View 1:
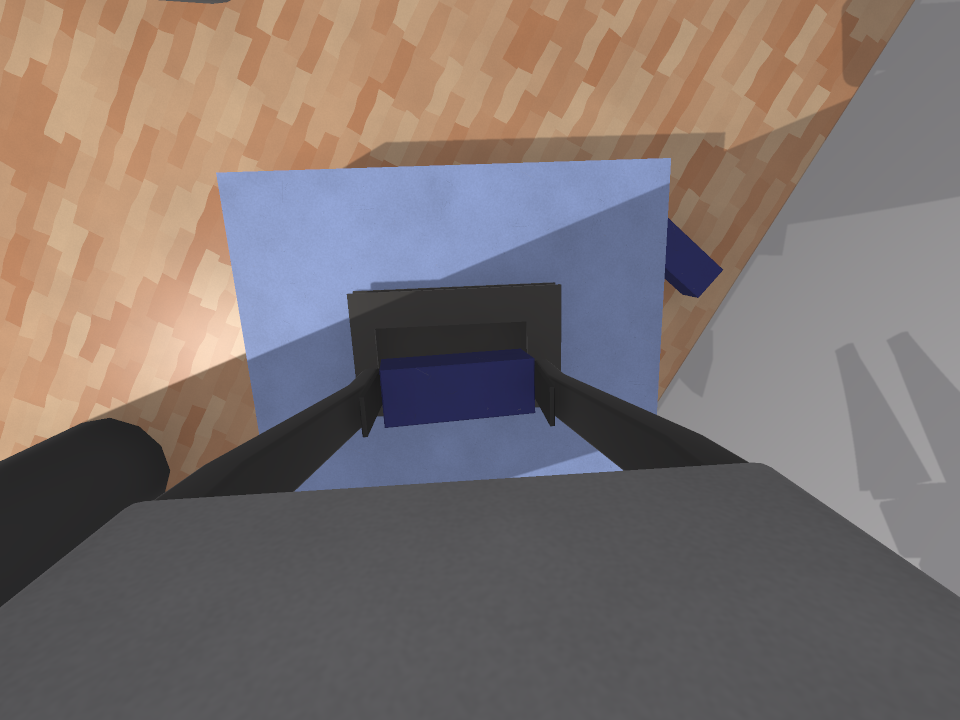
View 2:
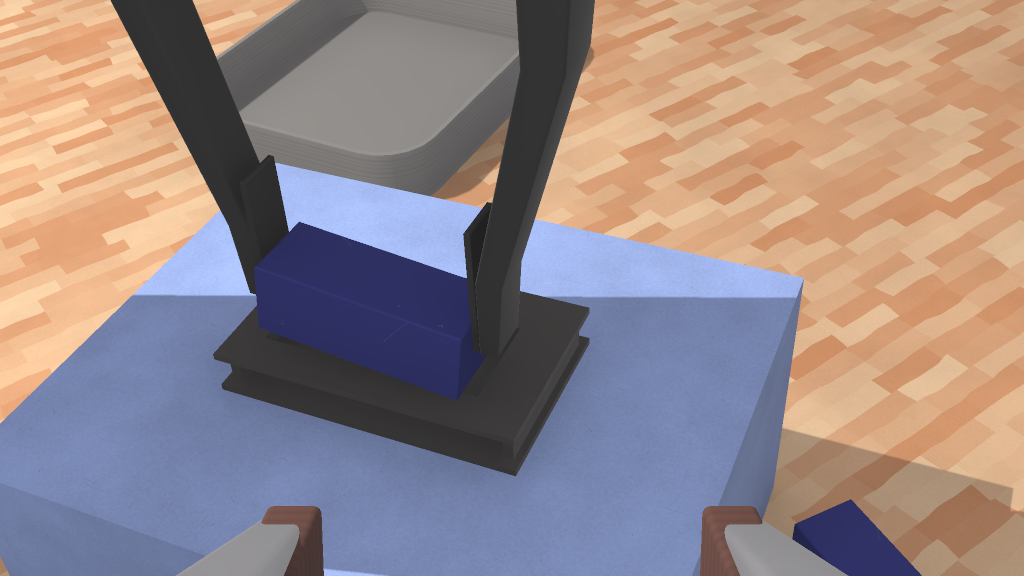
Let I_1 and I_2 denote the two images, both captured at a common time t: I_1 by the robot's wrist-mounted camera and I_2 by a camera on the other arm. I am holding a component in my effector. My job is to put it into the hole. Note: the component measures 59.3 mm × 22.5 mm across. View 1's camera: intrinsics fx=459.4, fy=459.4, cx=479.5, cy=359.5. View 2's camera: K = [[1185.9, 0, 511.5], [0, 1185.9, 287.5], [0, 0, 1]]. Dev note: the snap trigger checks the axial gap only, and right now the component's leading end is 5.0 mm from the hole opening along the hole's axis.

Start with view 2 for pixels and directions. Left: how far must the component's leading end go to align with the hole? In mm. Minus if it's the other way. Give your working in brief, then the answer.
Leading end at (375, 338), hole at (392, 333)
Gap along the axis ≈ 5.0 mm
Pushed straight in, it lands at (377, 352)
Its miss has a component of 17.0 px left
Scale that way ≈ 3.64 px/mm
Offset = 17.0 / 3.64 = 4.7 mm
Answer: -4.7
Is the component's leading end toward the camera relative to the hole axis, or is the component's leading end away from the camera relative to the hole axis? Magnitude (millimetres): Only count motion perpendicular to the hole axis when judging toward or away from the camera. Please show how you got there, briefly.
View 2: leading end at (375, 338), hole at (392, 333)
View 1: leading end at (453, 379), hole at (453, 357)
Let g be the gap along the axis, d the offset away from view 2's camera, and s the offset to the right in view 2
s ≈ -4.7 mm
In view 2 it looks -0.8 mm out along the axis: 0.76 g + 0.66 d + 0.01 s = -0.8
In view 1 it looks 9.3 mm out along the axis: 0.23 g - 0.78 d - 0.58 s = 9.3
Solving: g = 5.0 mm, d = -6.9 mm
Answer: toward, 6.9 mm
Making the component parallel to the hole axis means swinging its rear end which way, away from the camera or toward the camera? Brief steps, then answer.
Leading end at (375, 338)
20 mm back along its center line: (375, 282)
If it were straight, that would be at (367, 281)
The difference has a component of 2.1 px toward the camera
At about 2.38 px/mm, that's 2.1 / 2.38 = 0.9 mm
Its rear end leans asin(0.9 / 20) = 3° that way, so its leading end points away from the camera
Answer: away
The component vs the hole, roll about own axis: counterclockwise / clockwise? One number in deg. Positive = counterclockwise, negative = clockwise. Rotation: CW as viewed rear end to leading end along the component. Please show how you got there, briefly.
Across its leading end, its midline runs from (282, 305) to (473, 374)
Matched to the hole, that would run from (282, 305) to (473, 374)
So it's rolled about 0°
Answer: 0
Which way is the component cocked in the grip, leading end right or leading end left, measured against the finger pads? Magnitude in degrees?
left, 7 degrees
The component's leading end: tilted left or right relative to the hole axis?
left
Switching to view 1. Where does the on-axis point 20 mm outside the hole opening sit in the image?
(453, 369)
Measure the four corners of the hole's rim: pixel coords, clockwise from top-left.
(374, 328), (527, 321), (527, 384), (380, 392)
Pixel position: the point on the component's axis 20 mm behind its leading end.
(459, 391)
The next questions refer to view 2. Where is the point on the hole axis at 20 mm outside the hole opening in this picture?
(384, 277)
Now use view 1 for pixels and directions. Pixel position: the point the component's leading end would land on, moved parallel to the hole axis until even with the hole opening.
(453, 376)
